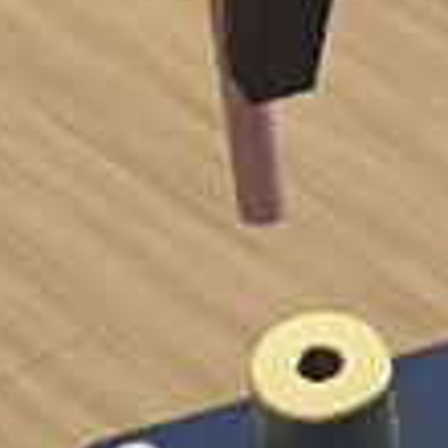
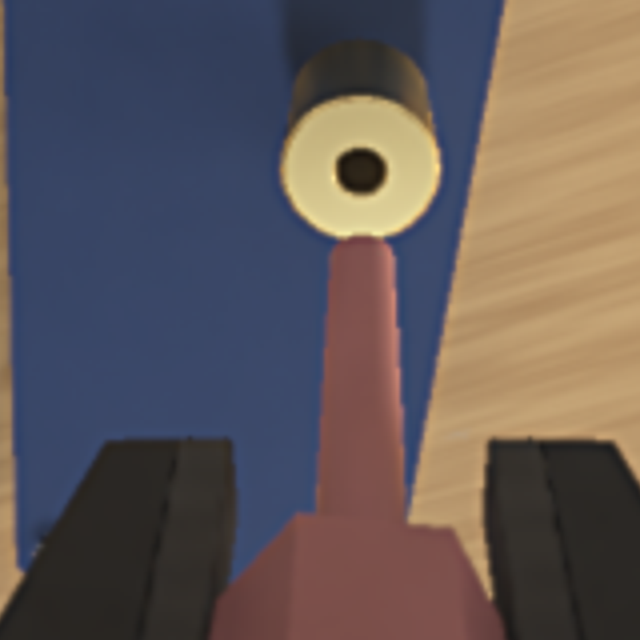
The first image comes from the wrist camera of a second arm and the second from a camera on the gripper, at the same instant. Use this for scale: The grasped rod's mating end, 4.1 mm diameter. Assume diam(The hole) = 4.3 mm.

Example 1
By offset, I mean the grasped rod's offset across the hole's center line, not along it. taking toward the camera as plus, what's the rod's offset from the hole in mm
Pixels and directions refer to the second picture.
+3 mm
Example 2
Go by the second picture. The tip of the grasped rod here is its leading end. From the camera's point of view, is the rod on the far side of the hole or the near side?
The near side
